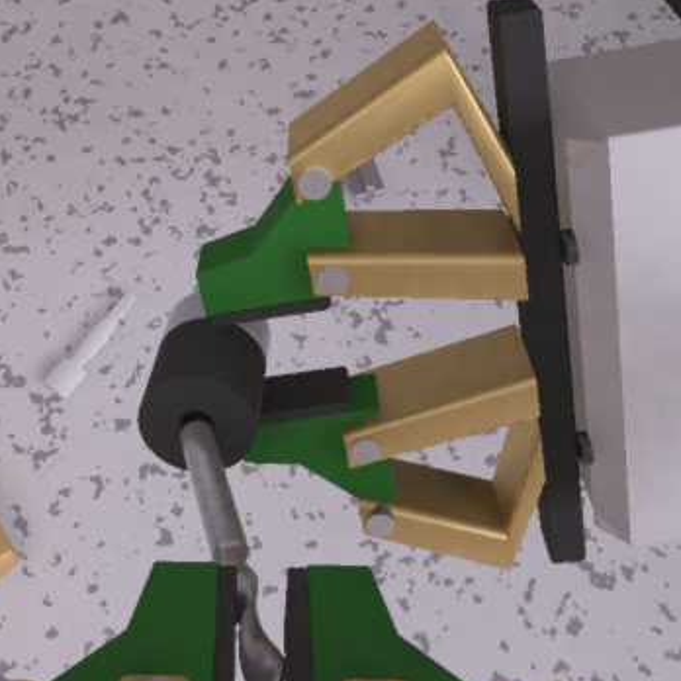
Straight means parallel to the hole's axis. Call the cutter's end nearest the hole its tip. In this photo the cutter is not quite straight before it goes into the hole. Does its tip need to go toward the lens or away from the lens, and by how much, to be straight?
Toward the lens, 8°
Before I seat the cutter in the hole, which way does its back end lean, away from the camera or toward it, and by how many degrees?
Toward the camera, by 8 degrees.
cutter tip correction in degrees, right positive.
18
